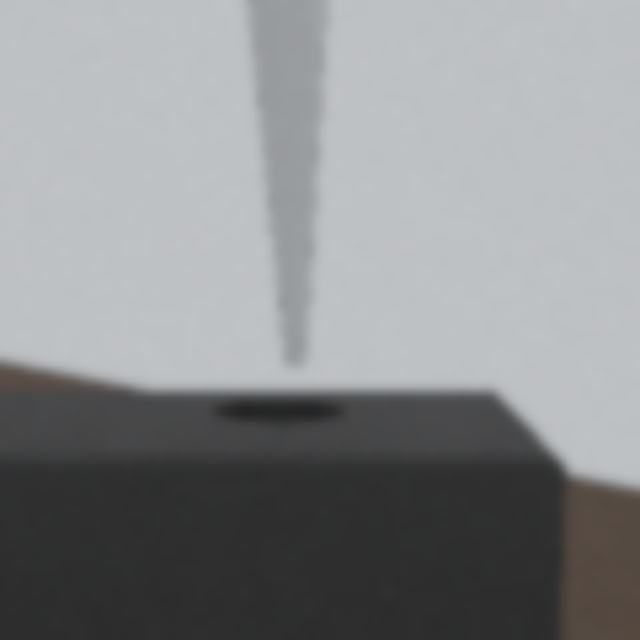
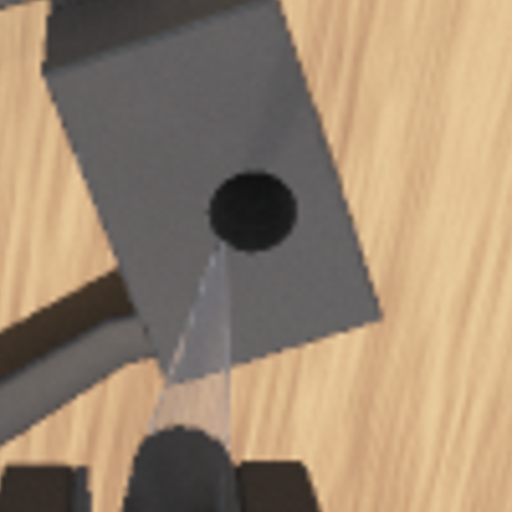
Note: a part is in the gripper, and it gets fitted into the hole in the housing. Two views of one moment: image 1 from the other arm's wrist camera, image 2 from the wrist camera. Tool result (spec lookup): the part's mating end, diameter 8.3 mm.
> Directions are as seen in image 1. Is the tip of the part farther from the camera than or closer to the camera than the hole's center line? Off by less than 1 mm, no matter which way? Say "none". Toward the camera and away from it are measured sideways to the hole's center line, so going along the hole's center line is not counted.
Closer

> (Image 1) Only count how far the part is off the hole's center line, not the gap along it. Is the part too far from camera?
No

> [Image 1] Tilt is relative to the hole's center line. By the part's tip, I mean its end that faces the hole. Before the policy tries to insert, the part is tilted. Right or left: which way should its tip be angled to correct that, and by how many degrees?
Left, 1.7 degrees

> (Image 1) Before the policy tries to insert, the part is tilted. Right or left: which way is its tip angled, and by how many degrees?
Right, 1.7 degrees

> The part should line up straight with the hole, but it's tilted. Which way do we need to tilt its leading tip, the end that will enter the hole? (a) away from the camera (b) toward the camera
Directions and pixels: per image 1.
b

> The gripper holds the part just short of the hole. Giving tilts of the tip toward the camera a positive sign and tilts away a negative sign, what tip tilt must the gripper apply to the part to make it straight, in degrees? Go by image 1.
+8.0°
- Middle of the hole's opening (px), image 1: [278, 410]
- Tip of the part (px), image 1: [295, 365]
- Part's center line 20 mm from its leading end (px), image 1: [289, 91]
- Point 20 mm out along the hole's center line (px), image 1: [280, 144]
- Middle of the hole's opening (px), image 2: [252, 212]
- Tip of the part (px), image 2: [223, 247]
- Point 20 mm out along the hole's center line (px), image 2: [267, 293]
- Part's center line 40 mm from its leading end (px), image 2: [187, 443]
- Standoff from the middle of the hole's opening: 4.1 mm
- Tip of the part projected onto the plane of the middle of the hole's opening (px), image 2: [221, 231]
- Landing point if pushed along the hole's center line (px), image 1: [295, 420]
